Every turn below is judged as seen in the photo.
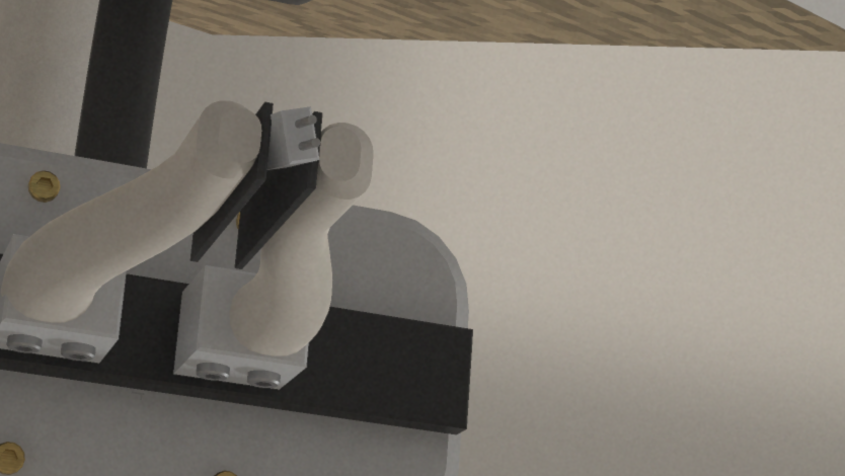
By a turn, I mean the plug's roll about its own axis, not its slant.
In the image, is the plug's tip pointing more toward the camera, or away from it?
toward

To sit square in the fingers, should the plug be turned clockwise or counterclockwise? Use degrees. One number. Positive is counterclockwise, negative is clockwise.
-18

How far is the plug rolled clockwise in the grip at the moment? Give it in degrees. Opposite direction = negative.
-18
